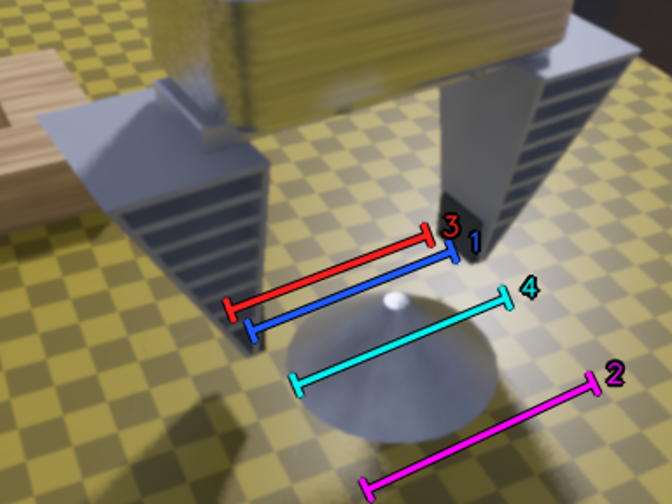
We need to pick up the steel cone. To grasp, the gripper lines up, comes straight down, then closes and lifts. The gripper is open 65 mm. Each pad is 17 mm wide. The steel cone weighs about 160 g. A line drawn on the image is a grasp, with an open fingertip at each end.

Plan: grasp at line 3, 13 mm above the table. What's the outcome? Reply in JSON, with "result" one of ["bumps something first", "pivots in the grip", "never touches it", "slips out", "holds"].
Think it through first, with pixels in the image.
Open fingertips: (229, 310) and (427, 235)
Way in: clear.
Between the pads: nothing. They close 5 mm short of it.
Answer: {"result": "never touches it"}
